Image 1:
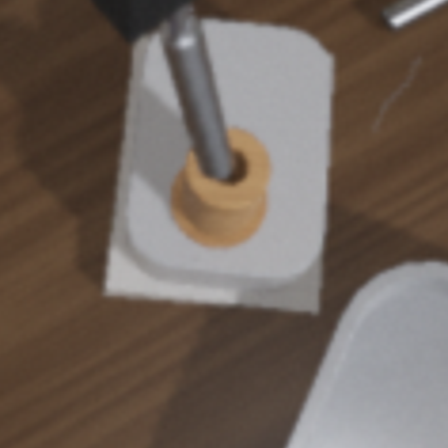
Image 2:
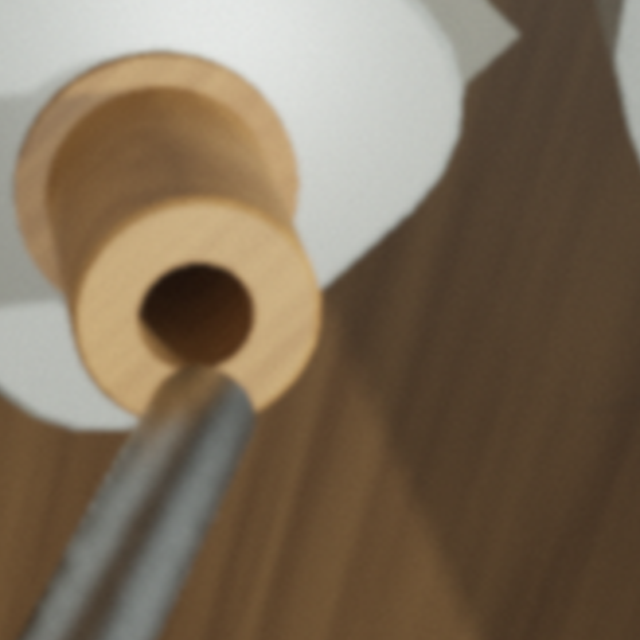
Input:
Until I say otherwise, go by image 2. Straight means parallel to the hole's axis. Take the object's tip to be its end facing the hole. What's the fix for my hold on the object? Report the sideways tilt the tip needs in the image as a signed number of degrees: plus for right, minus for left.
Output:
-17°
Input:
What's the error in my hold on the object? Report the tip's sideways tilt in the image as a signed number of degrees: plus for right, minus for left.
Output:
17°
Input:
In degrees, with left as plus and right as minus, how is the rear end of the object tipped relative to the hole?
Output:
+17°
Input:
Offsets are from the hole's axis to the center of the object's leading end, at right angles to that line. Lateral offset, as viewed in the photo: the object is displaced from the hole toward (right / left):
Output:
Left
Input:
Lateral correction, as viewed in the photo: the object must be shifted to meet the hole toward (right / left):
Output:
Right
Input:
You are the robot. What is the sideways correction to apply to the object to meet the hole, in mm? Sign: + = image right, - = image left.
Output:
+1.2 mm
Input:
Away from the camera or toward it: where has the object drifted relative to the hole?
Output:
Away from it
